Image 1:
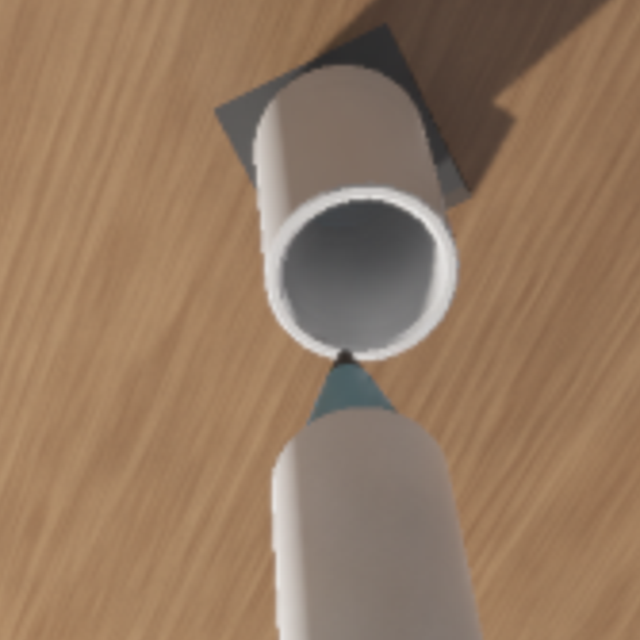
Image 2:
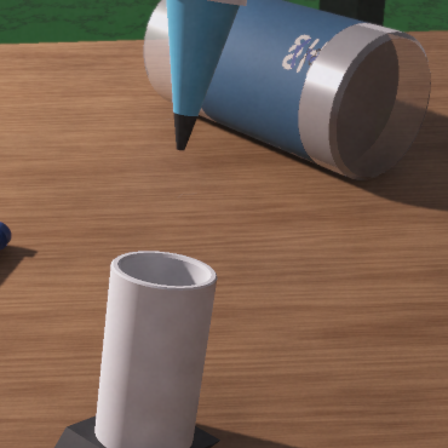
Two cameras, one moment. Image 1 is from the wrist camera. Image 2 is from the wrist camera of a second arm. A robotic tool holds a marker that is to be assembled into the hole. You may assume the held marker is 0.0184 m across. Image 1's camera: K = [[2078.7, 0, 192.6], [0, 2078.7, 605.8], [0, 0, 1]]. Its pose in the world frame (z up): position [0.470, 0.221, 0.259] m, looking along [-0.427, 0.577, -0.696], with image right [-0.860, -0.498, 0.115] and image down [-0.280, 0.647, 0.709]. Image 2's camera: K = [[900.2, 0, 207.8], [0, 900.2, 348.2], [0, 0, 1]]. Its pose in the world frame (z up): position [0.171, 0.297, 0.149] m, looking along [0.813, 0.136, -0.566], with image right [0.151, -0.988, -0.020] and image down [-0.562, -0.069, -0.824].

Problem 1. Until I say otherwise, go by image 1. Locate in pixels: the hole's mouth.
(362, 275)

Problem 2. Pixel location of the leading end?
(344, 356)

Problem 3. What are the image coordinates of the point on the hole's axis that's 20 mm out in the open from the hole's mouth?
(375, 345)

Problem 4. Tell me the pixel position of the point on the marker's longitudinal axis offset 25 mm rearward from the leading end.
(356, 455)

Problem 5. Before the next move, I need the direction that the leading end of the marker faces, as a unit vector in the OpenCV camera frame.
[0.01, -0.53, 0.85]

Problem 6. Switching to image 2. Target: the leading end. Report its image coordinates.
(180, 149)

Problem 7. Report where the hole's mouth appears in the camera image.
(164, 268)

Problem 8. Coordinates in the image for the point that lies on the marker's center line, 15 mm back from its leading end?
(190, 81)

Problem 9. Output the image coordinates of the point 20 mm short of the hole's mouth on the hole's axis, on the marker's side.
(175, 184)

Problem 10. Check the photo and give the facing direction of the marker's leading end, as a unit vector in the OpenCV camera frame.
[-0.16, 0.91, 0.38]

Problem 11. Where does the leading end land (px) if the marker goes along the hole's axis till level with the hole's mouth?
(166, 262)

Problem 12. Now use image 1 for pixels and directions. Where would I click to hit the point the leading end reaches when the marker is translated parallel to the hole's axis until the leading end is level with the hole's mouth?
(330, 261)

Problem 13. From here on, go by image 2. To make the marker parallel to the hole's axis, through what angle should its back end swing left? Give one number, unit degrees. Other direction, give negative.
1

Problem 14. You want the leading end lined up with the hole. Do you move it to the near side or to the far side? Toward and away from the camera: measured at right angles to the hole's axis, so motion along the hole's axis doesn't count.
Near side

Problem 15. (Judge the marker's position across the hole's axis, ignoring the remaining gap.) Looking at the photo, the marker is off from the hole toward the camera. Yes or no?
No
